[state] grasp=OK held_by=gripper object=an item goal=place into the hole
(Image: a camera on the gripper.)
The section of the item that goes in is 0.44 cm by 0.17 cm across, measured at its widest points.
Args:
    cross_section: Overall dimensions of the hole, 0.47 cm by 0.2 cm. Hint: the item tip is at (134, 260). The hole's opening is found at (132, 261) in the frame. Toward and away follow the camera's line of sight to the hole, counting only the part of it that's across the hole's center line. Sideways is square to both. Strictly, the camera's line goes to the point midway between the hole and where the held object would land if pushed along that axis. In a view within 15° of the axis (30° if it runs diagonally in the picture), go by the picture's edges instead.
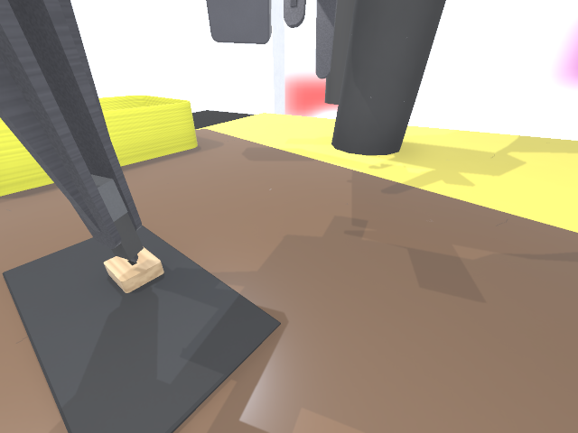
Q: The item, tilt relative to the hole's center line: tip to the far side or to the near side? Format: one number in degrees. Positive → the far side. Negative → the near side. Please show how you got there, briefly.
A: If it were straight, the item would be seen about 57° from end-on
It's seen about 51° from end-on
Its back end leans 57 - 51 = 6° to the near side, so its tip points to the far side
Answer: 6

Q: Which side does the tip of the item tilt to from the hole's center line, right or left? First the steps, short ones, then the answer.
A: Tip at (134, 260)
20 mm back along its center line: (113, 219)
If it were straight, that would be at (117, 215)
The difference has a component of 5.2 px left
At about 3.43 px/mm, that's 5.2 / 3.43 = 1.5 mm
Its back end leans asin(1.5 / 20) = 4° that way, so its tip points right
Answer: Right

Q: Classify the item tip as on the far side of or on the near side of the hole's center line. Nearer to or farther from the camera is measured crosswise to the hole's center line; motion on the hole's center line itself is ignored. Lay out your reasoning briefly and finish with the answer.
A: Tip at (134, 260), hole at (132, 261)
Gap along the axis ≈ 2.5 mm
Pushed straight in, it lands at (136, 265)
Its miss has a component of 4.9 px to the near side
Scale that way ≈ 1.41 px/mm
Offset = 4.9 / 1.41 = 3.5 mm
Answer: Near side
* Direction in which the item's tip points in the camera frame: [0.00, 0.80, 0.61]
